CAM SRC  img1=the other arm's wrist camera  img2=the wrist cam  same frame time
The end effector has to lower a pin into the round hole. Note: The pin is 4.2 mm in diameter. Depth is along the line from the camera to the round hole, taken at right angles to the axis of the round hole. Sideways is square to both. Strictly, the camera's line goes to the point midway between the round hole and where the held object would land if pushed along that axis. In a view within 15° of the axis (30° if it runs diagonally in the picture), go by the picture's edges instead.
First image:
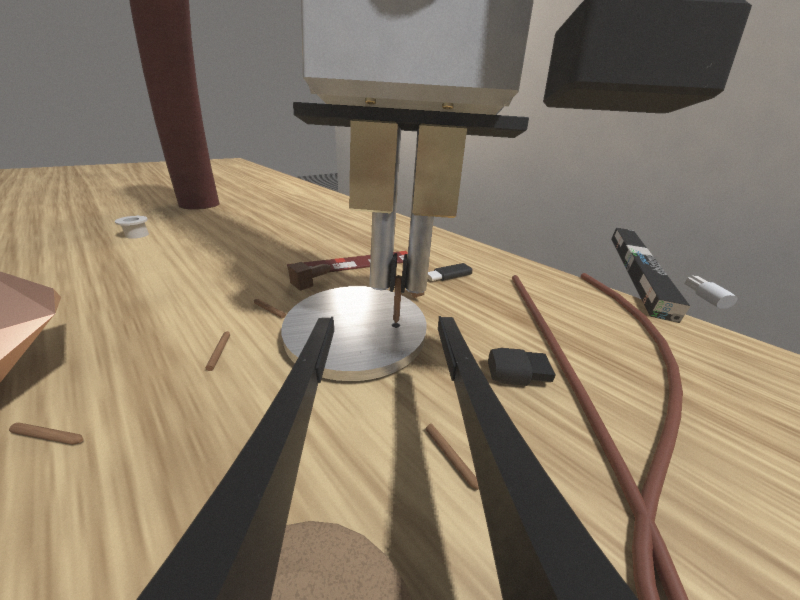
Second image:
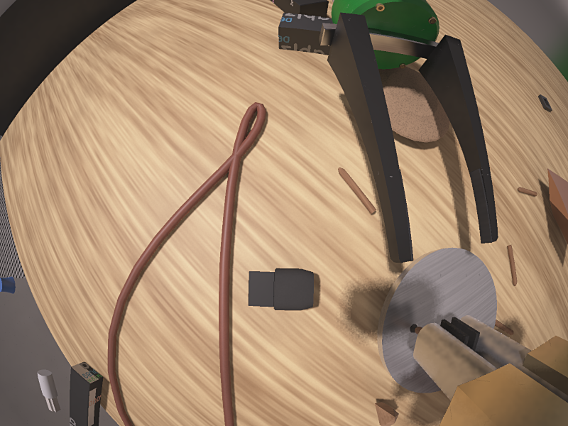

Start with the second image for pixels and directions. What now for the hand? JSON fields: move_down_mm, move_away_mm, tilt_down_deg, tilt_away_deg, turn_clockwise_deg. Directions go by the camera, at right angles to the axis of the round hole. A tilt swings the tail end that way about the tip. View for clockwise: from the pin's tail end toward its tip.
{"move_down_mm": 0.0, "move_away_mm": 0.0, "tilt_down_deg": 0, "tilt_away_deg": 0, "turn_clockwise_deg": 0}
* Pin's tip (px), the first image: [396, 322]
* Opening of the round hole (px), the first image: [395, 325]
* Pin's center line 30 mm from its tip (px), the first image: [398, 281]
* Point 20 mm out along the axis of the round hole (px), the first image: [397, 298]
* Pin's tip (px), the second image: [416, 329]
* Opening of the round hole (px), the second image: [414, 328]
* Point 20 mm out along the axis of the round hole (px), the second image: [433, 336]
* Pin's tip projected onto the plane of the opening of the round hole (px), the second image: [414, 328]
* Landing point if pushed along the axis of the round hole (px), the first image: [395, 325]
